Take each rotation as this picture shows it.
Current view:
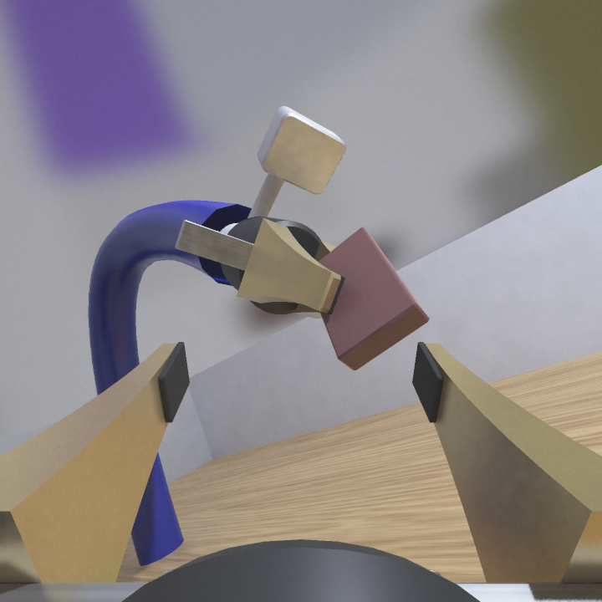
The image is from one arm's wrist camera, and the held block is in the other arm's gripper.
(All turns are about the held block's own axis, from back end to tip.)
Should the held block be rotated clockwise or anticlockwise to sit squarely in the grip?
Anticlockwise
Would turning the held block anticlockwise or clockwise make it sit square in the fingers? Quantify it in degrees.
22 degrees anticlockwise
